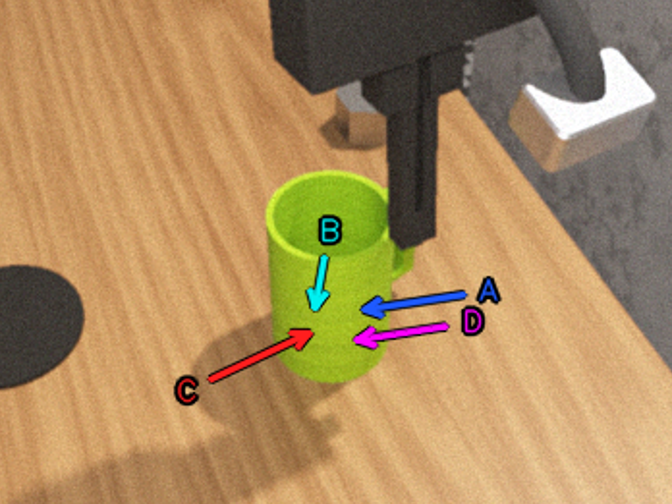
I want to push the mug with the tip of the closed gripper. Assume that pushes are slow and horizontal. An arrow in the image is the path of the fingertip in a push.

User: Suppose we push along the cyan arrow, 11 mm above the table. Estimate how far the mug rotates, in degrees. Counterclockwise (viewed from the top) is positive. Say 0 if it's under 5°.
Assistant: 29
